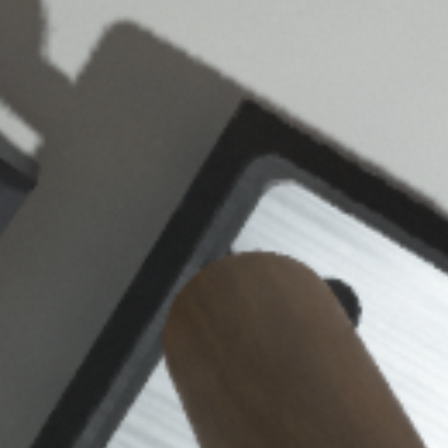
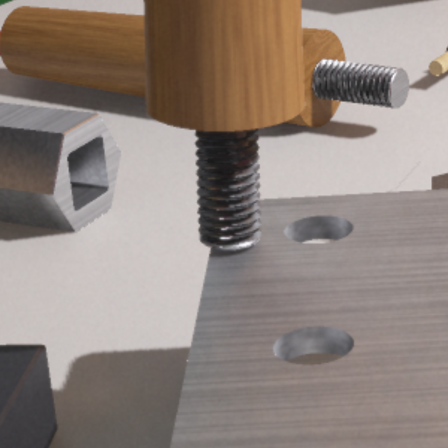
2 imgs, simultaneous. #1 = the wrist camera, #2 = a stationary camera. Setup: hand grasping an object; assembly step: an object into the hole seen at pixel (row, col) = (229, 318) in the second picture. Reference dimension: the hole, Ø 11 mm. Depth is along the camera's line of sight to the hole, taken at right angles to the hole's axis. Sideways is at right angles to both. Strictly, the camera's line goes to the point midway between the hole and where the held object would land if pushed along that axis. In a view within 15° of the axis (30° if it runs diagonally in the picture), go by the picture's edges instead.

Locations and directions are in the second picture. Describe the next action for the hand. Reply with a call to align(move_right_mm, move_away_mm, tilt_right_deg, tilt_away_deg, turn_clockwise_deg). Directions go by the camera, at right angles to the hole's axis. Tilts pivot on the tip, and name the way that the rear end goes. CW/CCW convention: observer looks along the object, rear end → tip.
align(14.1, 3.0, -3, -1, 0)
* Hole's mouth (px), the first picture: (323, 313)
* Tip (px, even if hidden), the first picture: (229, 292)
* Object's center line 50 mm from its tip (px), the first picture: (292, 415)
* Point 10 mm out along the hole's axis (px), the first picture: (334, 333)
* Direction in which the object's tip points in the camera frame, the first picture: [-0.02, -0.27, 0.96]
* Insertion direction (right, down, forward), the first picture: [0.04, -0.26, 0.96]
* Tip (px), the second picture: (230, 238)
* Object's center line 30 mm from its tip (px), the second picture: (224, 54)
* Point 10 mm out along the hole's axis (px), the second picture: (314, 171)
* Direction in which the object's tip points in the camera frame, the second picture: [0.00, 0.94, 0.34]
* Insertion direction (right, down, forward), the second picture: [0.06, 0.93, 0.36]
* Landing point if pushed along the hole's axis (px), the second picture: (230, 244)
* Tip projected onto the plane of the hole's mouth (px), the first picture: (229, 290)

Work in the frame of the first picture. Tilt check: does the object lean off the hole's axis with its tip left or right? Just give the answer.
Left

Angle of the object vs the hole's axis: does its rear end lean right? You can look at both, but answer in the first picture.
Yes
